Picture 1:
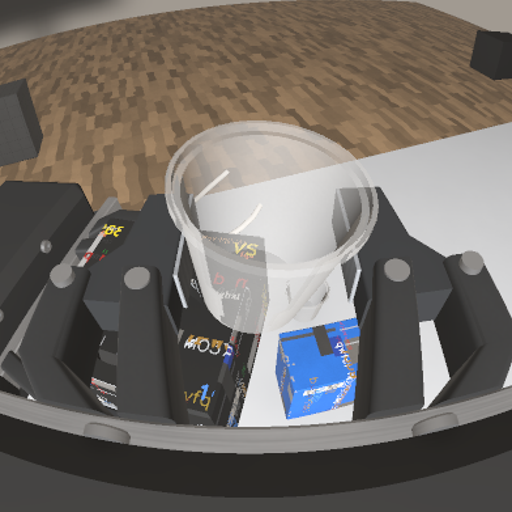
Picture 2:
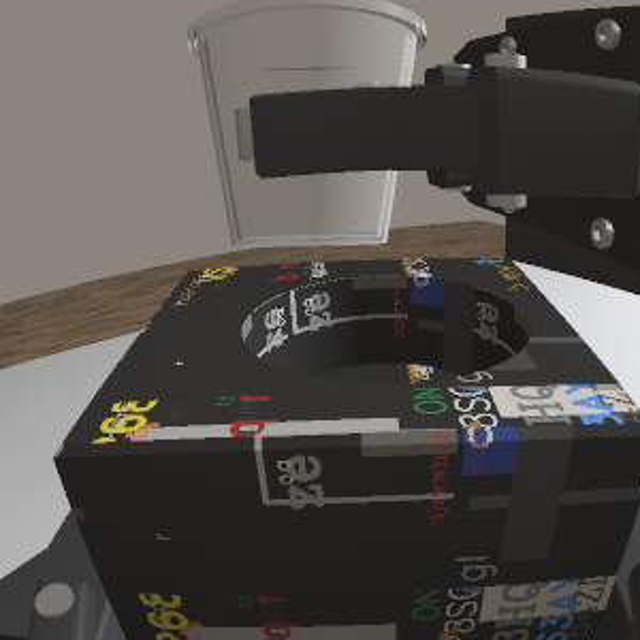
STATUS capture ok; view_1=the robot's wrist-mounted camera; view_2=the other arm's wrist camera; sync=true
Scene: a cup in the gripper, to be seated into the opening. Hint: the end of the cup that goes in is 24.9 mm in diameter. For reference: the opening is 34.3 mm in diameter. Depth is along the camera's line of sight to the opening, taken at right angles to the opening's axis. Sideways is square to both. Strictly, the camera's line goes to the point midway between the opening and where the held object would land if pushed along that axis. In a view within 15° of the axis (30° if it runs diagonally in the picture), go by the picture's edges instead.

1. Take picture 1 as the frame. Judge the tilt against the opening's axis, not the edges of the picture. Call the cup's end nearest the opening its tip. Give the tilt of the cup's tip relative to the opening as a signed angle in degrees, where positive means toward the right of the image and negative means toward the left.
-8.2°
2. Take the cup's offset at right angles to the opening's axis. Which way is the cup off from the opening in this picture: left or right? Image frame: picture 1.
right
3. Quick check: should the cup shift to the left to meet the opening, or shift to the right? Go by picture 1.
It should shift to the left.
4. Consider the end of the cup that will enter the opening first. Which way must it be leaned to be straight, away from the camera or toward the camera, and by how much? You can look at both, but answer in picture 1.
Toward the camera, 8.2°
